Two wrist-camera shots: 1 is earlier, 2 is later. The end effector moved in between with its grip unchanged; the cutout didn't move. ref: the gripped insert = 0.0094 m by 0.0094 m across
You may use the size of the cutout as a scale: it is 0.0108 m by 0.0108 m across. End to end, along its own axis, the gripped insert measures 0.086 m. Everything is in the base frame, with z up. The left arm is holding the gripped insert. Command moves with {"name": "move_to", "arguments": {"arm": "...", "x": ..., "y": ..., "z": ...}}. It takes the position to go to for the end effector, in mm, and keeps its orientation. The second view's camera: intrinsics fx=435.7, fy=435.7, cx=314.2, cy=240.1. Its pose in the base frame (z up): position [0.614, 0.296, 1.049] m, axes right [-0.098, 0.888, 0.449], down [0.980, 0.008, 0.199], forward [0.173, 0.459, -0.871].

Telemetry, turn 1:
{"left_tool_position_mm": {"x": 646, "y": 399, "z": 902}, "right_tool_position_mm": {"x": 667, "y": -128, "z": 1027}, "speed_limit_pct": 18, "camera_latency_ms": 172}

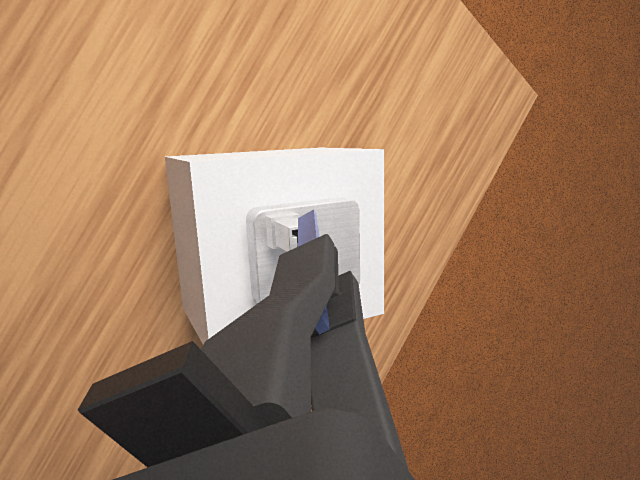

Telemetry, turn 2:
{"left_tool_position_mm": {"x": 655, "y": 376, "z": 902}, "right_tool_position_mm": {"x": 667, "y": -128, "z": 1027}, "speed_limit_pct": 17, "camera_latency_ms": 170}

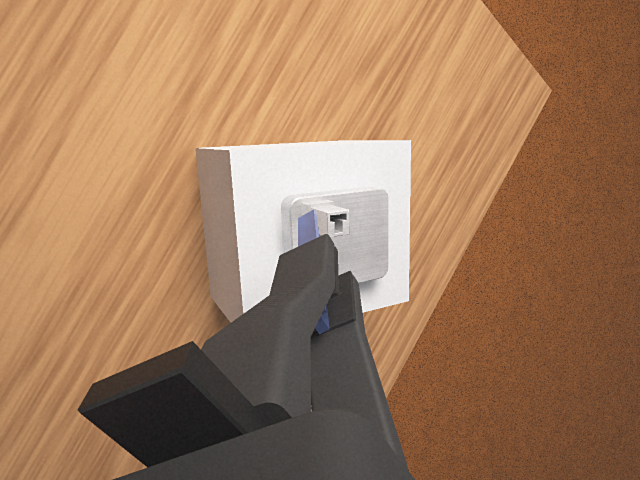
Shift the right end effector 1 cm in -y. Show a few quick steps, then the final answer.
Now at {"x": 667, "y": -128, "z": 1027}
Move by {"x": 0, "y": -10, "z": 0}
x: 667 + 0 = 667
y: -128 - 10 = -138
z: 1027 + 0 = 1027
=> {"name": "move_to", "arguments": {"arm": "right", "x": 667, "y": -138, "z": 1027}}

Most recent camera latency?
170 ms
